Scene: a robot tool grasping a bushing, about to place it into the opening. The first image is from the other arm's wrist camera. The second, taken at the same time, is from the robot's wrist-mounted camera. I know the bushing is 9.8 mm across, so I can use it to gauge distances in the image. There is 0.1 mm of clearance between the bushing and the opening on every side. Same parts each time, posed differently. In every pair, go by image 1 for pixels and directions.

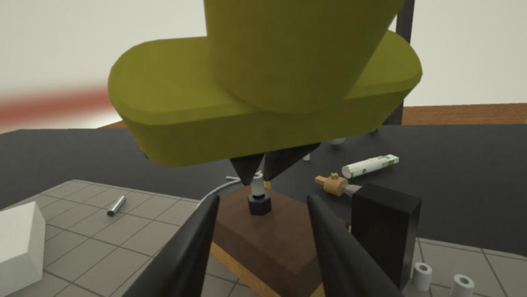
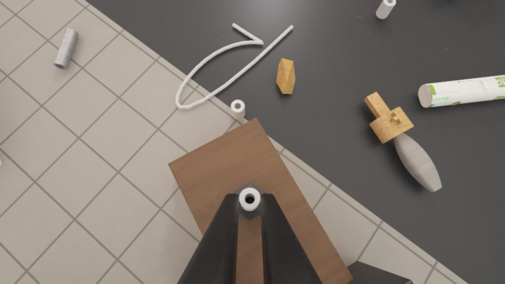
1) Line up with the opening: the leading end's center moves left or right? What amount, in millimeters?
0.0 mm

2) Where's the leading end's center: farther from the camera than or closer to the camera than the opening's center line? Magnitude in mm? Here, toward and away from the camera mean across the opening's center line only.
0.0 mm

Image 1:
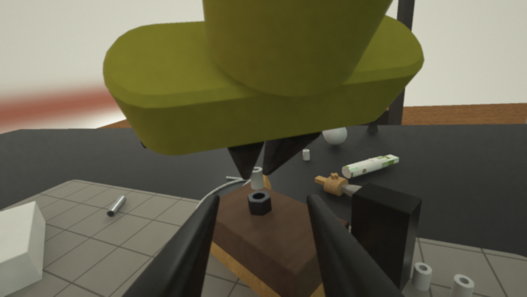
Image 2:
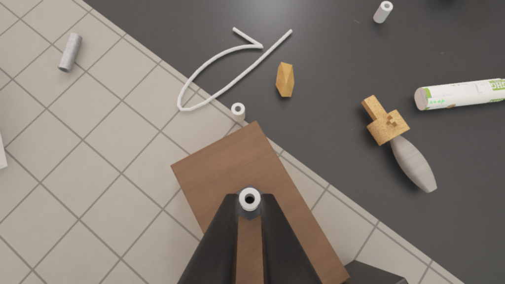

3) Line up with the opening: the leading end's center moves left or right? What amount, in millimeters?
0.0 mm

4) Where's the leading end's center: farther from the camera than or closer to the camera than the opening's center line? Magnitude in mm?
0.0 mm

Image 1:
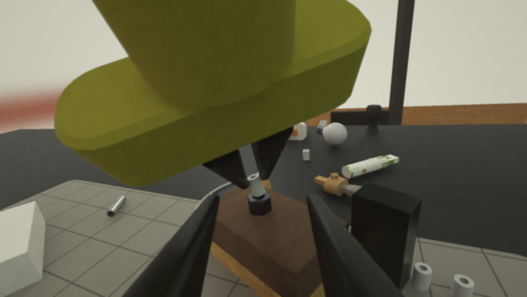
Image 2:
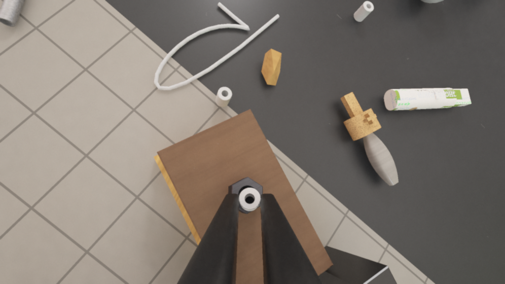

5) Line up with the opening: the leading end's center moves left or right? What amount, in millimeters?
0.7 mm left

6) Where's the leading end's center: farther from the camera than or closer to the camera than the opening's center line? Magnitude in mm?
2.8 mm closer

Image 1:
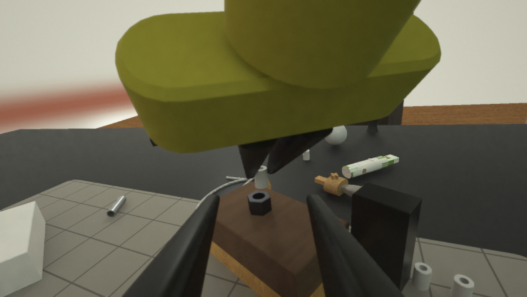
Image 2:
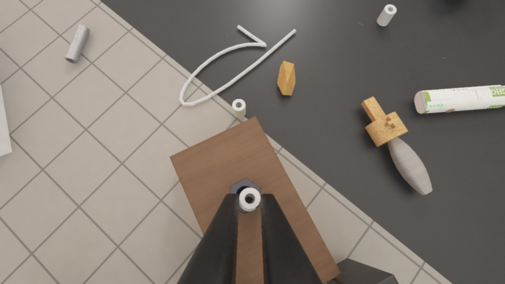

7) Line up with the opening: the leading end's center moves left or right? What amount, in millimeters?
3.0 mm left

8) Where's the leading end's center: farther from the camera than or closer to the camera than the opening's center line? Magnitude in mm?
3.4 mm closer
